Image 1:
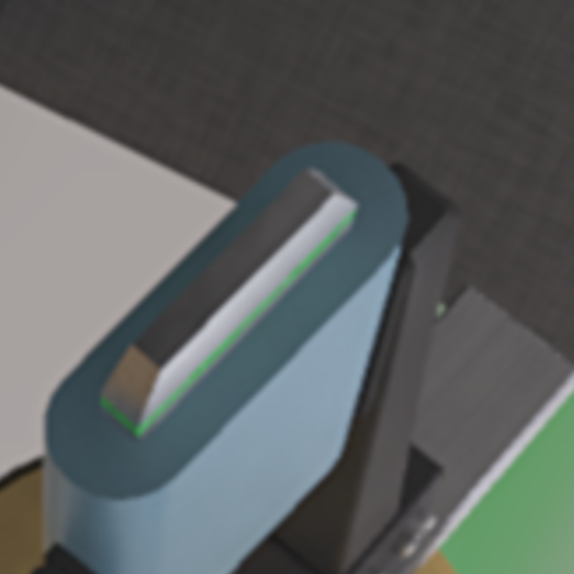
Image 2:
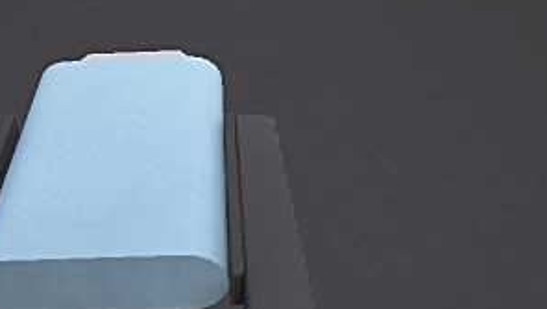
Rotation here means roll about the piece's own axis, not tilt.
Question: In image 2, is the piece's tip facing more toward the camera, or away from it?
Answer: Away
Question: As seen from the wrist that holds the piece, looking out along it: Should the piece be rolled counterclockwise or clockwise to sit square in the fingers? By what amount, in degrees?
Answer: Clockwise, 3.0°
